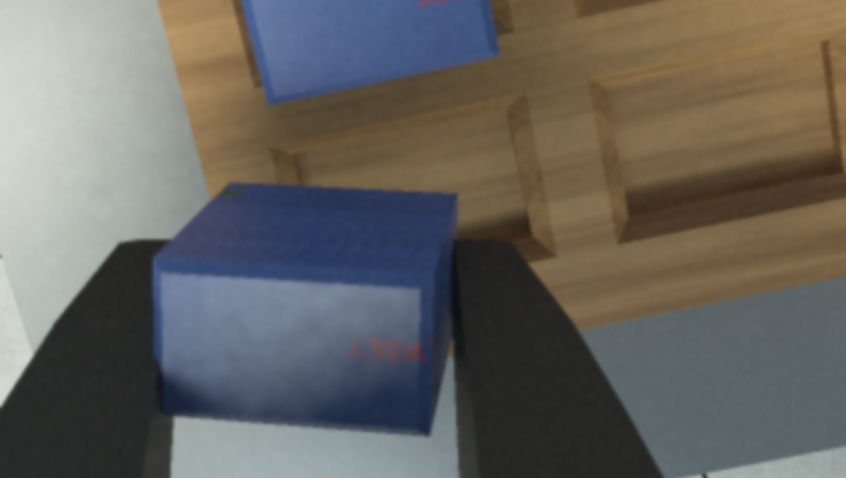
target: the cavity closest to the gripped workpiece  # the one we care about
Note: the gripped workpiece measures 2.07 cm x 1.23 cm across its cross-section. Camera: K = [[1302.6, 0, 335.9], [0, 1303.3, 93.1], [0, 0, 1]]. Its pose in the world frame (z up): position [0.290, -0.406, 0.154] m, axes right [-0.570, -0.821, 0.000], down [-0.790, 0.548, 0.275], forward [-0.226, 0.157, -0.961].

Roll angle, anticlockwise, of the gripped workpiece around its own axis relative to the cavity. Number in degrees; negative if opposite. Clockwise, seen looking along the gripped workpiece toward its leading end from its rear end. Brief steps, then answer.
Across its leading end, its midline runs from [241, 245] to [447, 257]
Matched to the cavity, that would run from [243, 267] to [445, 234]
So it's rolled about 13° clockwise
Final answer: -13
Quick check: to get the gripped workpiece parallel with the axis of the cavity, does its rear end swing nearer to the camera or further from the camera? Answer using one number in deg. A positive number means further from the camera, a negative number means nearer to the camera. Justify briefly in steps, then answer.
Leading end at [342, 251]
20 mm back along its center line: [300, 328]
If it were straight, that would be at [344, 354]
The difference has a component of 27.2 px nearer to the camera
At about 12.0 px/mm, that's 27.2 / 12.0 = 2.3 mm
Its rear end leans asin(2.3 / 20) = 7° that way, so its leading end points further from the camera
Final answer: 7
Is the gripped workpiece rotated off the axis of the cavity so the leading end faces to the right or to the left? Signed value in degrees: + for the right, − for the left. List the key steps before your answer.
Leading end at [342, 251]
20 mm back along its center line: [300, 328]
If it were straight, that would be at [344, 354]
The difference has a component of 40.9 px to the left
At about 13.17 px/mm, that's 40.9 / 13.17 = 3.1 mm
Its rear end leans asin(3.1 / 20) = 9° that way, so its leading end points to the right
Final answer: 9
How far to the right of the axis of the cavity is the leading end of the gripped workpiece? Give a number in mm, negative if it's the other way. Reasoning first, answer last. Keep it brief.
Leading end at [342, 251], cavity at [414, 202]
Gap along the axis ≈ 19.0 mm
Pushed straight in, it lands at [342, 180]
Its miss has a component of 70.5 px to the left
Scale that way ≈ 9.53 px/mm
Offset = 70.5 / 9.53 = 7.4 mm
Final answer: -7.4
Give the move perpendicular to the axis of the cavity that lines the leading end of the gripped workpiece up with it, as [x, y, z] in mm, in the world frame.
[-6.4, -4.9, 0.0]
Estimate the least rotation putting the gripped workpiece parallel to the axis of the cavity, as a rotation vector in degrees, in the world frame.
[5, -10, 0]
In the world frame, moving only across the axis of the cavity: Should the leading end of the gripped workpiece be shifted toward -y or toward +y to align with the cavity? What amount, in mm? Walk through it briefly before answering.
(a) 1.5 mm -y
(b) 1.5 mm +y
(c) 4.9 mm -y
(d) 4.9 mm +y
Move to the right ≈ 7.4 mm, along [-0.49, -0.87, 0.00]
Move further from the camera ≈ 3.2 mm, along [-0.87, 0.49, 0.00]
y: 7.4 × -0.87 + 3.2 × 0.49 = -4.9 mm
Final answer: c
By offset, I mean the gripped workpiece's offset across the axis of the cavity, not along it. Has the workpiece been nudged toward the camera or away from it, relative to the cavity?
Toward it
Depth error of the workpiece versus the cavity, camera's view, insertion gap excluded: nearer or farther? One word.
nearer
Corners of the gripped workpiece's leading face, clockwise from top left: [241, 189], [448, 200], [445, 313], [241, 300]
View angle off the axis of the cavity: 21°
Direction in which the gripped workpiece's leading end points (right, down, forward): [0.17, -0.18, 0.97]
